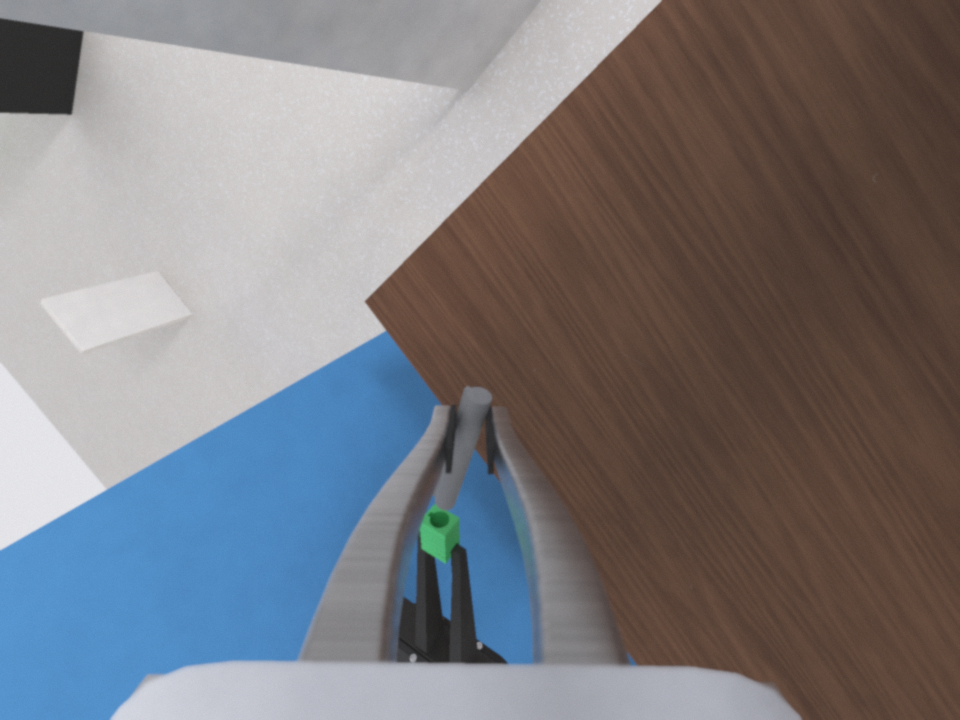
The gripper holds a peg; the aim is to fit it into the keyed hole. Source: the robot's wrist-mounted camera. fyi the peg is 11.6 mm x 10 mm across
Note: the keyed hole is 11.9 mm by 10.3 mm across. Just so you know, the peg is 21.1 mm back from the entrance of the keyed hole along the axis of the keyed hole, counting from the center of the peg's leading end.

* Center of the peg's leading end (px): (445, 501)
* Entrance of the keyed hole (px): (439, 519)
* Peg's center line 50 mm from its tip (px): (468, 430)
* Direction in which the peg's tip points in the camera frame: [-0.24, 0.78, 0.58]
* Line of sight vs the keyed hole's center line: 37°
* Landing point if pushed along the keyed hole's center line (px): (446, 528)
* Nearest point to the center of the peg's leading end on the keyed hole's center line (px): (438, 491)
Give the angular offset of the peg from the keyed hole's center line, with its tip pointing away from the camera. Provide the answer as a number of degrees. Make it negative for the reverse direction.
5
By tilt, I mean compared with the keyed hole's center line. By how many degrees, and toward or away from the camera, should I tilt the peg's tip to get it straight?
5 degrees, toward the camera.
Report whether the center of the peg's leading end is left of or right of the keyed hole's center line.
Right
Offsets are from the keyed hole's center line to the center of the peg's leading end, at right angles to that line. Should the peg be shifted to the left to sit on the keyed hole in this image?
Yes
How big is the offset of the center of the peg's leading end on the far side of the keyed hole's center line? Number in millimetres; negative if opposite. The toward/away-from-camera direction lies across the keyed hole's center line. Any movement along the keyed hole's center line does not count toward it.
-6.0
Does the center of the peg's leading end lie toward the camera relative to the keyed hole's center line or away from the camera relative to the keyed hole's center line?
Toward
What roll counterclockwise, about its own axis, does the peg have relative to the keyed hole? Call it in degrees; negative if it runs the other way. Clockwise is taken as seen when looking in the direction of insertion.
2
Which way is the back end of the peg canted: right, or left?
It's canted right.
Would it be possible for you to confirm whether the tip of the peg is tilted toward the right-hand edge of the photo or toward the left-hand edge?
It is tilted toward the left-hand edge.
